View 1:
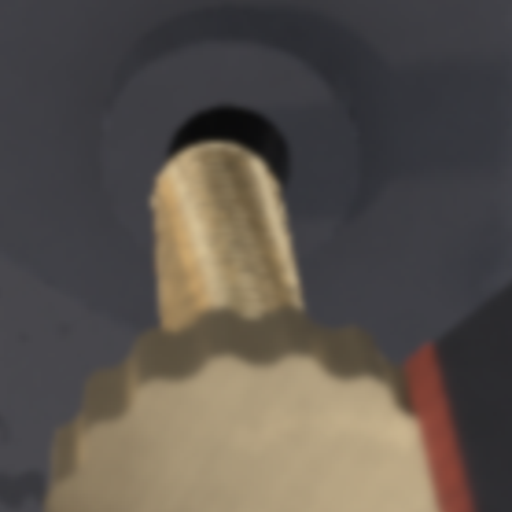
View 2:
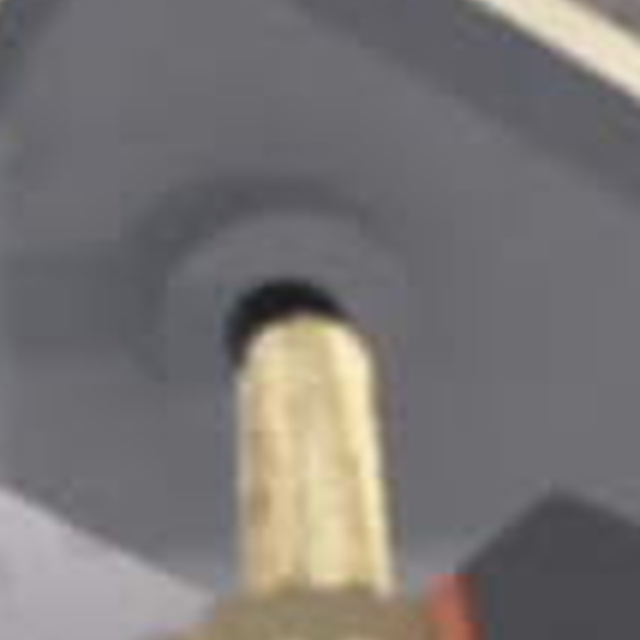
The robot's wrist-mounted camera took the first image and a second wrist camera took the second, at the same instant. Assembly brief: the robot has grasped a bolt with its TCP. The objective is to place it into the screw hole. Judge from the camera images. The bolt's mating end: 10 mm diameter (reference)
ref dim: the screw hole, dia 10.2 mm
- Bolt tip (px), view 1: x=216, y=199
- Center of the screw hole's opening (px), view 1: x=228, y=163
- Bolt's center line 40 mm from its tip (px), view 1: x=248, y=430
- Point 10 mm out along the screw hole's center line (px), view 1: x=229, y=211
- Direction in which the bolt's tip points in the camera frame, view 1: [0.10, -0.19, 0.98]
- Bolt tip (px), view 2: x=305, y=372
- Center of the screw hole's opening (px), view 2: x=286, y=334
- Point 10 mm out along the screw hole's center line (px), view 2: x=294, y=384
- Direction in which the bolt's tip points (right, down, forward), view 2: [0.14, -0.33, 0.93]
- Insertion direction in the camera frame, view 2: [0.09, -0.29, 0.95]
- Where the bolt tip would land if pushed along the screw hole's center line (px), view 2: x=298, y=334
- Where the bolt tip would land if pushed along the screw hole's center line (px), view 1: x=216, y=163
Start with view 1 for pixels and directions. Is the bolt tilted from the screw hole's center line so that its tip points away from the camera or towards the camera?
Away
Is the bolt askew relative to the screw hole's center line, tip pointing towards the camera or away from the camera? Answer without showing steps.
Away
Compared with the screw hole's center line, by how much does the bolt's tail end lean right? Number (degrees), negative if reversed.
3
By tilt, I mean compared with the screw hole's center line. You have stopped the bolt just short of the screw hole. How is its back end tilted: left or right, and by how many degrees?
Right, 3°
